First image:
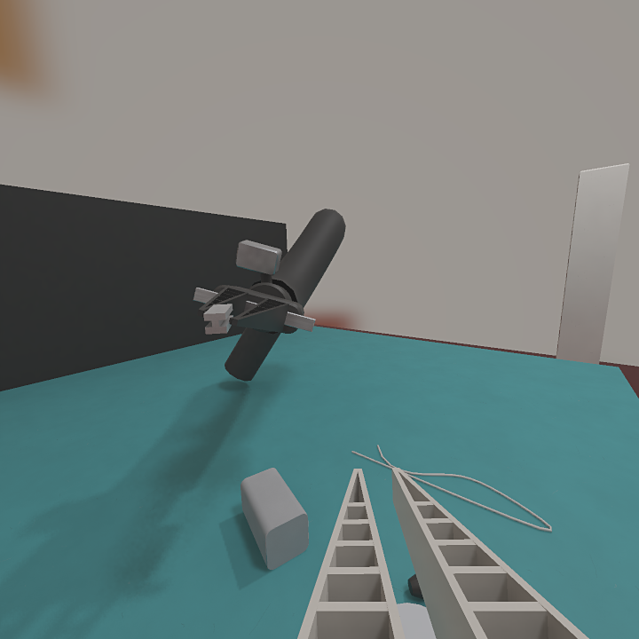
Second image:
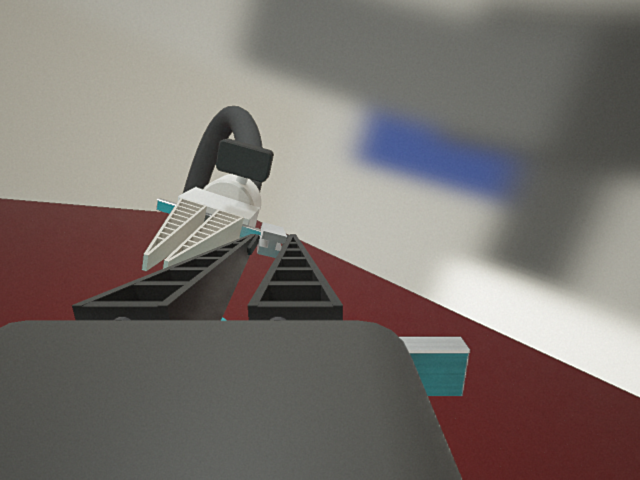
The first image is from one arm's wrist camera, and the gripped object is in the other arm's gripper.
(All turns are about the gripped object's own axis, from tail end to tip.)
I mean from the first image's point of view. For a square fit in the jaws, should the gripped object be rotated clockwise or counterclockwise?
Clockwise
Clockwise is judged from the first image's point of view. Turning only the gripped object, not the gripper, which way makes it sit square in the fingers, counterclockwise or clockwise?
Clockwise
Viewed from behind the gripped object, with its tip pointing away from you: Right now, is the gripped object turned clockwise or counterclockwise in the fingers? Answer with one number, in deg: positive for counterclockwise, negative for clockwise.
-16
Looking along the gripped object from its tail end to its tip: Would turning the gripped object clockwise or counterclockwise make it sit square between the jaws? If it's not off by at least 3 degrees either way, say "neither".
Counterclockwise
